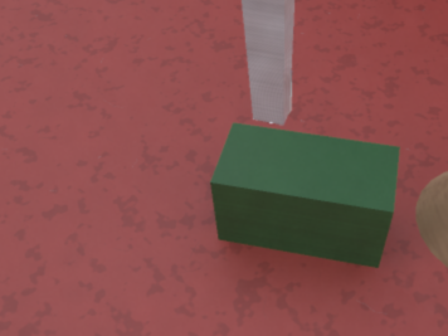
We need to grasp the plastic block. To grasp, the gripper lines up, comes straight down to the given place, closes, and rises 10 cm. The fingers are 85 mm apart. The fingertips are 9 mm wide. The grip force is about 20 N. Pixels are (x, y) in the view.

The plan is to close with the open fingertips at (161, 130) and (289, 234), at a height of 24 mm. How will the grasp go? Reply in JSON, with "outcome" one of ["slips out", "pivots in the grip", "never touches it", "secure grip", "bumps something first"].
{"outcome": "slips out"}
